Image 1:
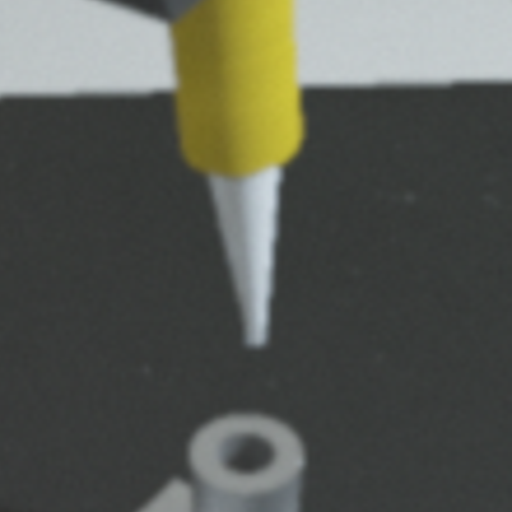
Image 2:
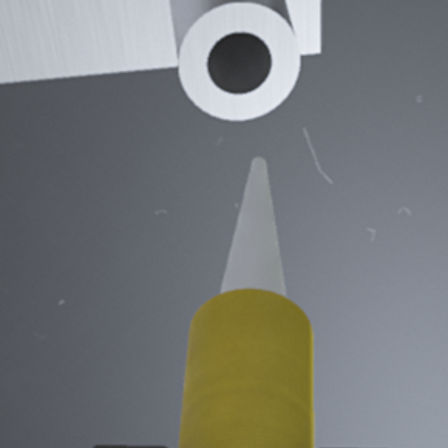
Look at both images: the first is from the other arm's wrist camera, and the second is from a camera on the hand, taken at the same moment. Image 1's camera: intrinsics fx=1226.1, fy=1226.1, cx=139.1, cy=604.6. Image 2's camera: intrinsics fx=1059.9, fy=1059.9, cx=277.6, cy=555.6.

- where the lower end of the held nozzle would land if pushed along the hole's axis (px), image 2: (239,70)
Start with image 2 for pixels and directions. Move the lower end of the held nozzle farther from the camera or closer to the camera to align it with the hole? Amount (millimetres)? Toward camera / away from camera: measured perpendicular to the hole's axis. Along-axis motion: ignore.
1.1 mm closer
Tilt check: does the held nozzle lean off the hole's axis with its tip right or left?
right
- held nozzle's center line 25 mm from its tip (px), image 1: (246,219)
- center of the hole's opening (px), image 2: (239,63)
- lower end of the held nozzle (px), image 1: (256,340)
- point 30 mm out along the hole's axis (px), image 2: (261,171)
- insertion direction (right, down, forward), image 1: [0.04, 0.64, 0.77]
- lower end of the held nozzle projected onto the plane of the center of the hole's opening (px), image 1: (251,455)
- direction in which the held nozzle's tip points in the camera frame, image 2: [0.02, -0.81, 0.59]
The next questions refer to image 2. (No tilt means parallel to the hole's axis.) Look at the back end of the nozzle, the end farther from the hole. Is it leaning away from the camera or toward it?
Toward it
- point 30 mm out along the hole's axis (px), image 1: (251,319)
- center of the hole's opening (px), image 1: (246,453)
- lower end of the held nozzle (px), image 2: (258,163)
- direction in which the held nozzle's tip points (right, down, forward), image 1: [0.14, 0.54, 0.83]
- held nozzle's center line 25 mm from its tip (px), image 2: (254,268)
